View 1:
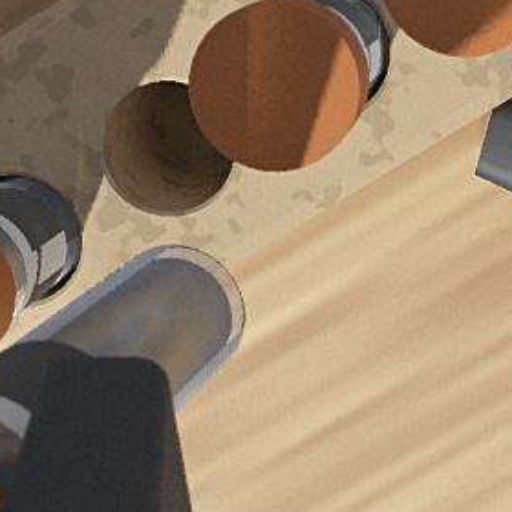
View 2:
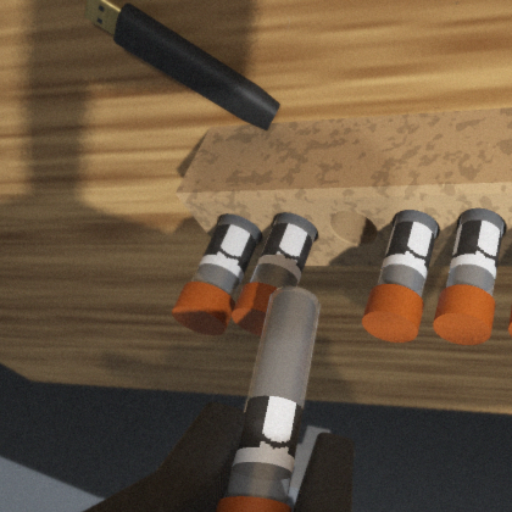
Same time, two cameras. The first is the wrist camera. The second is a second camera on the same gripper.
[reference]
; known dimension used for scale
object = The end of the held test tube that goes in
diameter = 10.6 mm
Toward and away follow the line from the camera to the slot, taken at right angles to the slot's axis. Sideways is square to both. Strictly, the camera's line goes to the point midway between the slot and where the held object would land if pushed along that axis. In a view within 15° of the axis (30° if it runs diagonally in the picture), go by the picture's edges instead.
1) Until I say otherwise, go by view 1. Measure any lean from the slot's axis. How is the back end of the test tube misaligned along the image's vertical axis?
Tilted down
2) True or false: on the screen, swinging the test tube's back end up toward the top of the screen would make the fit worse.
False
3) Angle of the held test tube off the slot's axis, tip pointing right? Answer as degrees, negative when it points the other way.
7
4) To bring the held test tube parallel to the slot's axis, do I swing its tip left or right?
Left
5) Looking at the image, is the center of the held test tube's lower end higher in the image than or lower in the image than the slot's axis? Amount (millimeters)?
8.1 mm lower
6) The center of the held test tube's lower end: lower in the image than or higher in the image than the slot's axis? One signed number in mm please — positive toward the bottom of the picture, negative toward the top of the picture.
8.1
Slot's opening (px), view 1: (168, 147)
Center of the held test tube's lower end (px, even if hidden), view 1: (181, 309)
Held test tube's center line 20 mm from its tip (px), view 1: (83, 393)
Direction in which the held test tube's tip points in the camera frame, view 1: [0.12, -0.22, 0.97]
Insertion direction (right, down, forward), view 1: [0.00, -0.17, 0.99]
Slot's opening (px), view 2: (353, 229)
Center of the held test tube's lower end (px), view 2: (295, 299)
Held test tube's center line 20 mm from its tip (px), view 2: (279, 381)
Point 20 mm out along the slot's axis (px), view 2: (332, 292)
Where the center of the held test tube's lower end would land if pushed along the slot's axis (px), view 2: (332, 198)
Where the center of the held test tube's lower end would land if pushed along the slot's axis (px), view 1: (246, 235)
